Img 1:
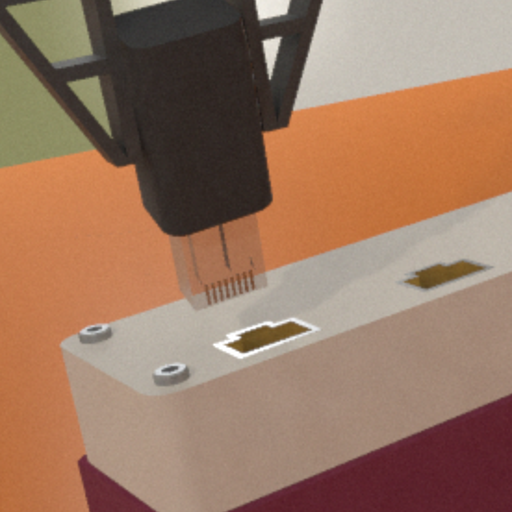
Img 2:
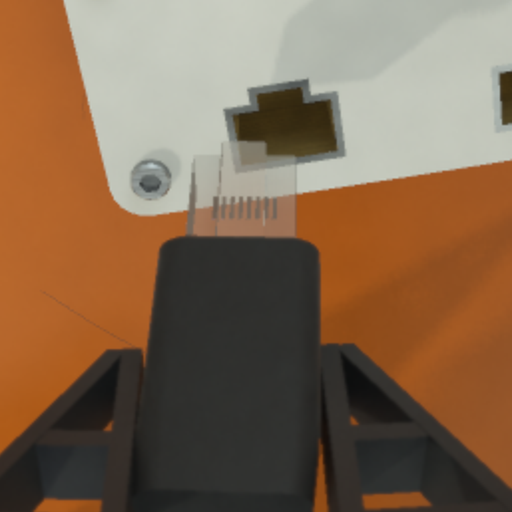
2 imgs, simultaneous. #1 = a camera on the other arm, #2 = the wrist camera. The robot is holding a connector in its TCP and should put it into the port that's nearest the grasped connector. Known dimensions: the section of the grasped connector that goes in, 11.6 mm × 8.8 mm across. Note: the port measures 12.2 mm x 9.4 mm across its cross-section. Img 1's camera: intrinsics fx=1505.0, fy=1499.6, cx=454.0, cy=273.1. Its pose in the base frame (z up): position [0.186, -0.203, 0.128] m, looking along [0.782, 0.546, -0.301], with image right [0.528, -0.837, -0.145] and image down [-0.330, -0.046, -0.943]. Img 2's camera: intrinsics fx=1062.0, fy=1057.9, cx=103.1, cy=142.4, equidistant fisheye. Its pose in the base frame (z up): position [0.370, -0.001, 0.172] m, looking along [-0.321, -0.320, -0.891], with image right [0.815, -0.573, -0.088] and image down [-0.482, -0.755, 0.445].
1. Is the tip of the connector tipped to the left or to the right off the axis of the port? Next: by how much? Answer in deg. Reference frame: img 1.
left, 1.0°

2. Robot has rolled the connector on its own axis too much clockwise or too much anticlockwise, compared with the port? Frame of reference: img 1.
clockwise

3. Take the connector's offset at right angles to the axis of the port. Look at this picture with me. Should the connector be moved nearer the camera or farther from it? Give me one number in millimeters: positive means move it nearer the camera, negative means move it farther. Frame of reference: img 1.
-2.0 mm

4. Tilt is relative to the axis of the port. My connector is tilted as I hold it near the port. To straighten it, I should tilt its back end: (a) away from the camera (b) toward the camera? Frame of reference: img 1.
a

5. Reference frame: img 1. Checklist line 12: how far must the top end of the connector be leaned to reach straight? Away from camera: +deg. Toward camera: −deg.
17.5°
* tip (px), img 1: [224, 289]
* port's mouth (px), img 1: [267, 337]
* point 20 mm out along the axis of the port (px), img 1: [243, 213]
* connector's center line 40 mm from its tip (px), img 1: [179, 47]
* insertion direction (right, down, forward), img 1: [0.14, 0.94, 0.30]
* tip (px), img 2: [245, 174]
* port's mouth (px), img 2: [285, 132]
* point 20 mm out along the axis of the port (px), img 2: [297, 214]
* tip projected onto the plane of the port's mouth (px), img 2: [242, 138]
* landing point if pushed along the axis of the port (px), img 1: [236, 348]

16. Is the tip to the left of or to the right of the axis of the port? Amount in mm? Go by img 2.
left, 5.4 mm

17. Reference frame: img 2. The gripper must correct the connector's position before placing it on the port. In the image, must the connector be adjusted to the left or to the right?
To the right
